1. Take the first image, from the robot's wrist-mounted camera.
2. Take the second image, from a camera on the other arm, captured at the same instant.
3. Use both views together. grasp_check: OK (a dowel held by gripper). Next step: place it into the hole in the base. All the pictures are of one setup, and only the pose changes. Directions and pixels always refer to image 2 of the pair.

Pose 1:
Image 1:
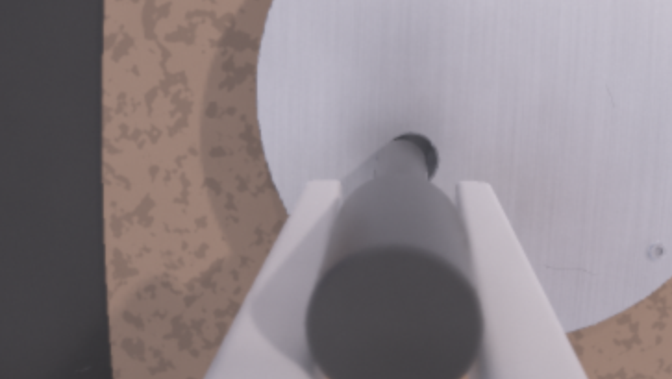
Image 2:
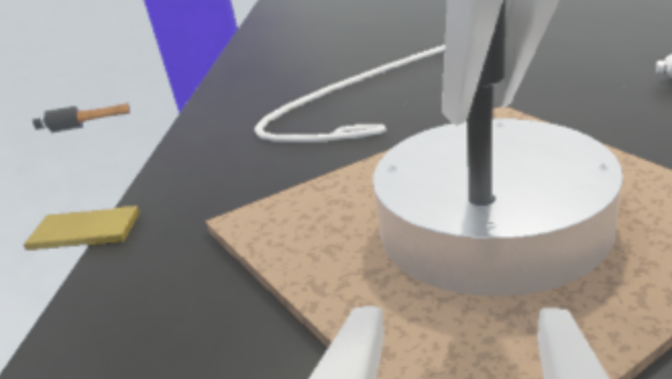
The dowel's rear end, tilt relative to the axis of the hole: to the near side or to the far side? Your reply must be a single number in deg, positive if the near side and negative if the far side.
2
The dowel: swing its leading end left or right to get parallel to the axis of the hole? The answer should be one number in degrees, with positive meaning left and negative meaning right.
-1
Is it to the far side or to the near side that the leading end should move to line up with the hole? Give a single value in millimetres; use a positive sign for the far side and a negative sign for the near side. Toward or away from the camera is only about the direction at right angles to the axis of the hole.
1.6
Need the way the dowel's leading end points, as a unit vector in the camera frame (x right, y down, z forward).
[0.02, 0.80, 0.60]

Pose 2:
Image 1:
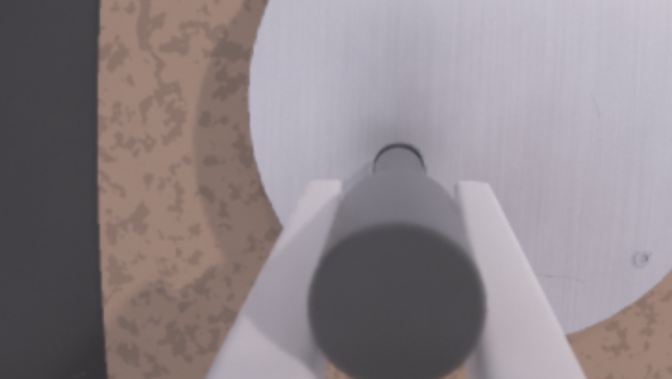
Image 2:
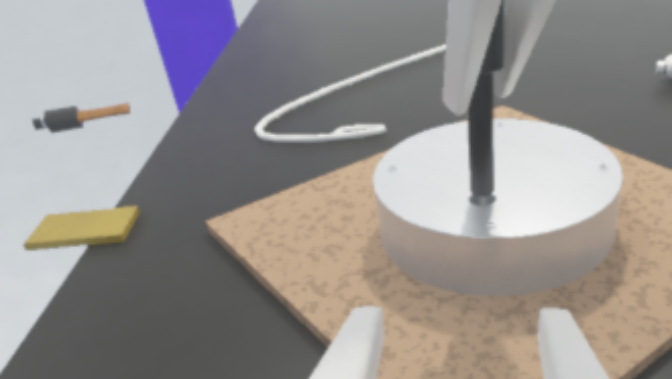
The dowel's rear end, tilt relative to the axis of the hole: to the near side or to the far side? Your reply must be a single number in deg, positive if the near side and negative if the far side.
0
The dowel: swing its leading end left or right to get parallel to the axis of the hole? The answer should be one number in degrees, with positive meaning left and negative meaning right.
0
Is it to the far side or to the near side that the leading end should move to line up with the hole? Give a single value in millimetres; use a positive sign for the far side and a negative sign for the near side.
0.0
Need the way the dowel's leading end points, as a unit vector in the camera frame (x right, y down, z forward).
[0.04, 0.82, 0.58]

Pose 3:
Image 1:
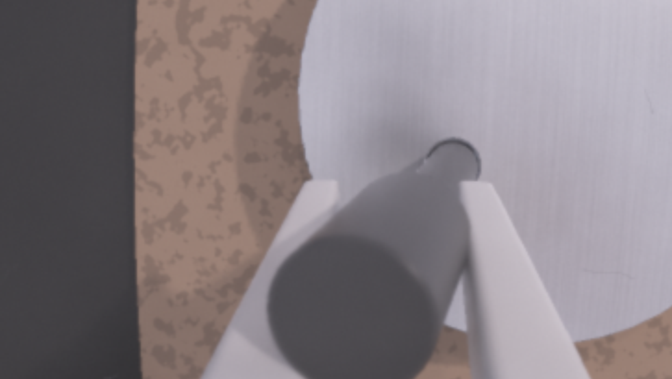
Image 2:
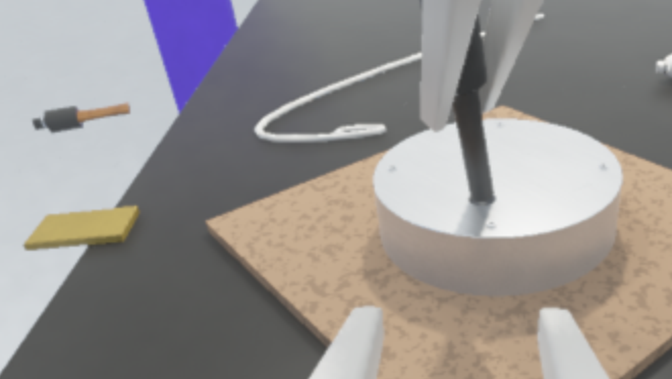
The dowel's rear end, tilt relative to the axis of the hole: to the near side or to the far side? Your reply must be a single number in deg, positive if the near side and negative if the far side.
9
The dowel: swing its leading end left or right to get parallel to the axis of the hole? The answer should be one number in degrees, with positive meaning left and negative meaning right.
7
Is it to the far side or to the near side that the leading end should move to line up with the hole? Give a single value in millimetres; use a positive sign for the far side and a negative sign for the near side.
-0.1
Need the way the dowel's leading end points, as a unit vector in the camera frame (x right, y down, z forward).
[0.16, 0.71, 0.69]

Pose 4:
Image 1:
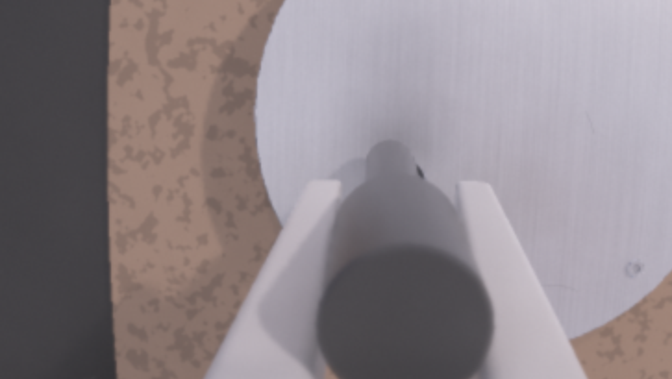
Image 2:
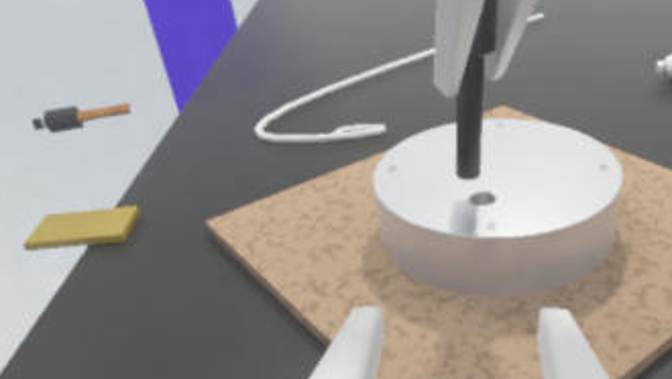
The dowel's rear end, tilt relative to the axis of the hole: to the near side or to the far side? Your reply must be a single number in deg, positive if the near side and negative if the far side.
1
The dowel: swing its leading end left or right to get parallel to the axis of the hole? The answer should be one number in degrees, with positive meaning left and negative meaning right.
-3
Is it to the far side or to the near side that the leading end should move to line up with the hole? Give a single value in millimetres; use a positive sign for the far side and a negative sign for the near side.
-2.8
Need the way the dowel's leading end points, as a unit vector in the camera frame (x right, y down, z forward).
[-0.01, 0.81, 0.59]

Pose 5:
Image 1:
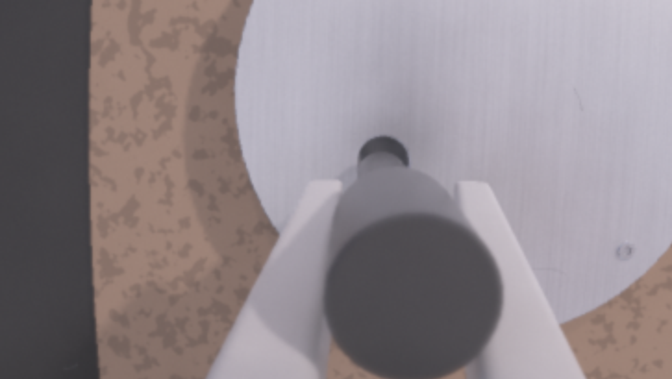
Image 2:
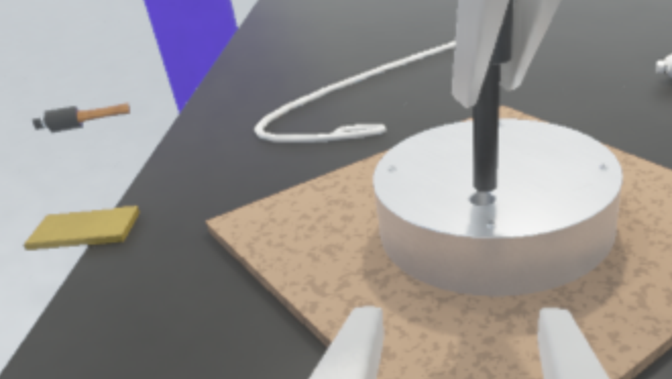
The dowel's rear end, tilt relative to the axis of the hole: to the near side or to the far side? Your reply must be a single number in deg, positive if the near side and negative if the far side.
-3
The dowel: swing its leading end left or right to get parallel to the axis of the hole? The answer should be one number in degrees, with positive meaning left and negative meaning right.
-2
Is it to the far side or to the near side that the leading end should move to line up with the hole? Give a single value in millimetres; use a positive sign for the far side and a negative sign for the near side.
1.5
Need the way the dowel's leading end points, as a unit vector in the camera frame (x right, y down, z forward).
[0.01, 0.85, 0.53]

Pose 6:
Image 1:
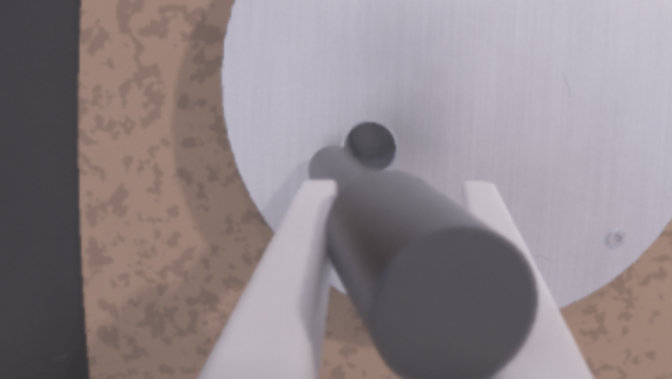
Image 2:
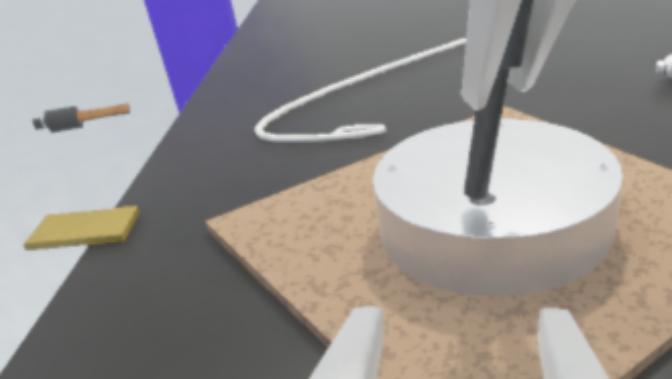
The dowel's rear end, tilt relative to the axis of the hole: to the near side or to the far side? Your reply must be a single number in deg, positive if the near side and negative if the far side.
-9
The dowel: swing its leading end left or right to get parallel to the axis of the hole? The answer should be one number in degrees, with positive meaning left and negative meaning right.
-10
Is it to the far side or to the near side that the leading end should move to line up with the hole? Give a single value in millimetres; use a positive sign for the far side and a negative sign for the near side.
7.8
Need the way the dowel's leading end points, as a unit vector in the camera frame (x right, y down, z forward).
[-0.14, 0.89, 0.44]
